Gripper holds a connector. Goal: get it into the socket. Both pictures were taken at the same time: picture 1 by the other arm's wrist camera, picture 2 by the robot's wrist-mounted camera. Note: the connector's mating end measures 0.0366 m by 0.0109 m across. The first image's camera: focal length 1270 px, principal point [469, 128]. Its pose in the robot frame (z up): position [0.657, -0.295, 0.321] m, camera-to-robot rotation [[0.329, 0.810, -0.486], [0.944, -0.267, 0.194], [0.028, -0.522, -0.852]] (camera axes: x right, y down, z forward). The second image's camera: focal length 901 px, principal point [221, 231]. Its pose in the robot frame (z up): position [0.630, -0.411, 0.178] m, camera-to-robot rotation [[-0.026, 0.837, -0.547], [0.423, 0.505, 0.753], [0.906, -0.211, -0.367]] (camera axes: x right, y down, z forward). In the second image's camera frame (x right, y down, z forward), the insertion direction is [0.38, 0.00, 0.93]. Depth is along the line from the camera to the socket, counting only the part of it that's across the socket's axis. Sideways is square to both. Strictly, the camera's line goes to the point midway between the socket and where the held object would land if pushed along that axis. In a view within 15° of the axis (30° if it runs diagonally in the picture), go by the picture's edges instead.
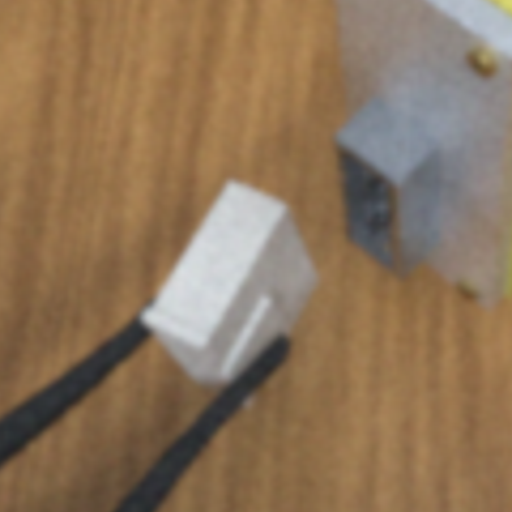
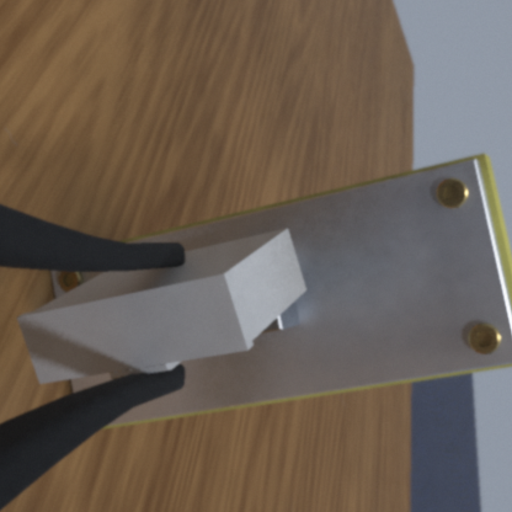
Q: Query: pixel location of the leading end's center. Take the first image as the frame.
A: [278, 232]
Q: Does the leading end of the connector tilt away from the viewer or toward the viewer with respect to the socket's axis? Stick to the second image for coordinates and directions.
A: Toward
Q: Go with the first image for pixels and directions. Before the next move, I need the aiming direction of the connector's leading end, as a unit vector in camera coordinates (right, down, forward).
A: [0.44, -0.81, 0.38]
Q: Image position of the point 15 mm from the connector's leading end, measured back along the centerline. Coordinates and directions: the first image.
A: [235, 304]
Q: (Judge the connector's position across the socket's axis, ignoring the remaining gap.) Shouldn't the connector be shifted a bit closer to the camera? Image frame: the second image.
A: No
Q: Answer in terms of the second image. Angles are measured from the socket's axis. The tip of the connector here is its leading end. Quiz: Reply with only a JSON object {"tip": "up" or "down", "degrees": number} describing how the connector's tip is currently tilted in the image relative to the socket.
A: {"tip": "up", "degrees": 14}
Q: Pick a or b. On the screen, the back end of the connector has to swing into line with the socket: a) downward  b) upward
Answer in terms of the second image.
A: b
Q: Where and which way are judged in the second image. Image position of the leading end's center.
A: [204, 278]
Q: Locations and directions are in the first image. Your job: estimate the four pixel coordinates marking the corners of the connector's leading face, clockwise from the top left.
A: [231, 179], [287, 204], [319, 279], [270, 256]
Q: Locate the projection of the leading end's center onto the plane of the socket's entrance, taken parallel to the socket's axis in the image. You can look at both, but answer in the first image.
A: [348, 163]
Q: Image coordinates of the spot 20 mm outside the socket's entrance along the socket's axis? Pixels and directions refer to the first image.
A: [297, 285]
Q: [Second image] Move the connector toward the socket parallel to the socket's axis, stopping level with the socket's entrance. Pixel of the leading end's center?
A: [241, 273]
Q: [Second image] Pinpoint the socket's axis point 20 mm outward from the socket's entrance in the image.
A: [131, 317]
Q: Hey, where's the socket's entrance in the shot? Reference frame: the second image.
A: [178, 308]
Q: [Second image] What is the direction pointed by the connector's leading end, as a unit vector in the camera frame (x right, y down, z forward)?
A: [0.42, -0.25, 0.87]
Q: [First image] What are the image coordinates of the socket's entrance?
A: [369, 214]
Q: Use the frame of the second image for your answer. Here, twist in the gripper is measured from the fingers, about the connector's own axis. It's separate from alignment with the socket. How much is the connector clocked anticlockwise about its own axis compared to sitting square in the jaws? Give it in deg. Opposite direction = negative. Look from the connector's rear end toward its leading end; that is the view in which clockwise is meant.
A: 12
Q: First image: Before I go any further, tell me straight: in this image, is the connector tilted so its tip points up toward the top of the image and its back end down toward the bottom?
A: Yes
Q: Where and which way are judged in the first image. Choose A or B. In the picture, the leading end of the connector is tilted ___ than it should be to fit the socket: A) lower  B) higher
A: B
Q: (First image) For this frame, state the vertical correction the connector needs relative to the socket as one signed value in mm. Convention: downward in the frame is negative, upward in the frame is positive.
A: -9.5 mm
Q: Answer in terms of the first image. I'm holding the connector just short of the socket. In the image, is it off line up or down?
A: up
